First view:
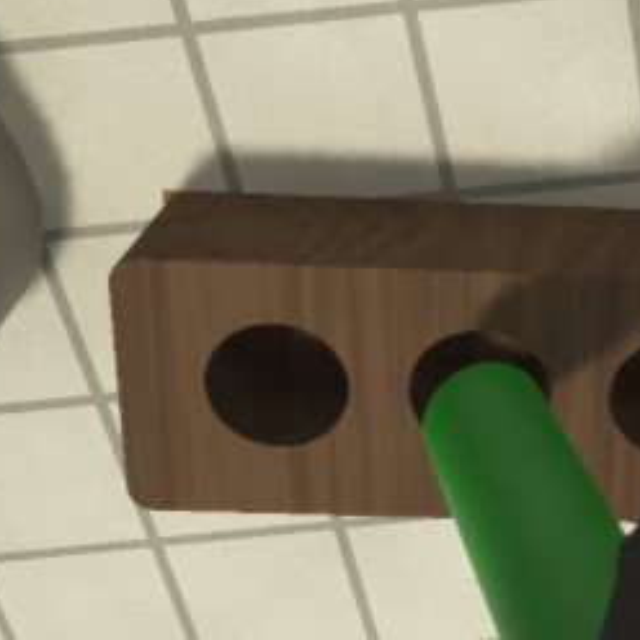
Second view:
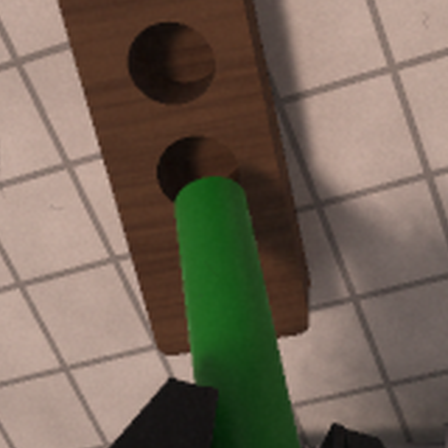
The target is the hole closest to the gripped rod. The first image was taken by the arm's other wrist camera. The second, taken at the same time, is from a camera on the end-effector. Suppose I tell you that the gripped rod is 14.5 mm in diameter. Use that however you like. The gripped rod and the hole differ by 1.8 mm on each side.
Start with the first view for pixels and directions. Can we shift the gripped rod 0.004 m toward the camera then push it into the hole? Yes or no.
No. That move goes the wrong way. Tilt the gripped rod's rear end 17 degrees left and 13 degrees away from the camera, pivoting on its tip. Shift the gripped rod 0.004 m away from the camera. Then push it straight in.
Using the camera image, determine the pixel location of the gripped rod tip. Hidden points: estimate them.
x=482, y=415
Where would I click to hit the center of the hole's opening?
x=479, y=392
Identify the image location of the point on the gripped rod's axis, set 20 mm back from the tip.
x=520, y=495
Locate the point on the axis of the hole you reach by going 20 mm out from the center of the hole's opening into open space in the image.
x=454, y=492
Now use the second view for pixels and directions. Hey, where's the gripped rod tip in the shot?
x=209, y=198
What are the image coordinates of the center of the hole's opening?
x=198, y=174
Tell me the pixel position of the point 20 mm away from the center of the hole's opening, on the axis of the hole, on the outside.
x=185, y=218
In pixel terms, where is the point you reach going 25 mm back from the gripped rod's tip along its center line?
x=225, y=294
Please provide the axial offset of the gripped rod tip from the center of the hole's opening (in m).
0.010
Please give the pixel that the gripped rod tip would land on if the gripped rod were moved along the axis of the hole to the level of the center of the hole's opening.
x=214, y=178
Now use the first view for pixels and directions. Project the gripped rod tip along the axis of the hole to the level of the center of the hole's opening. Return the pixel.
x=493, y=370
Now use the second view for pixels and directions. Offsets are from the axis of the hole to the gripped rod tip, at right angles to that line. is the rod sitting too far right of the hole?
yes
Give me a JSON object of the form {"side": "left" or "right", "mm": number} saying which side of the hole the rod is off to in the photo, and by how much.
{"side": "right", "mm": 4}
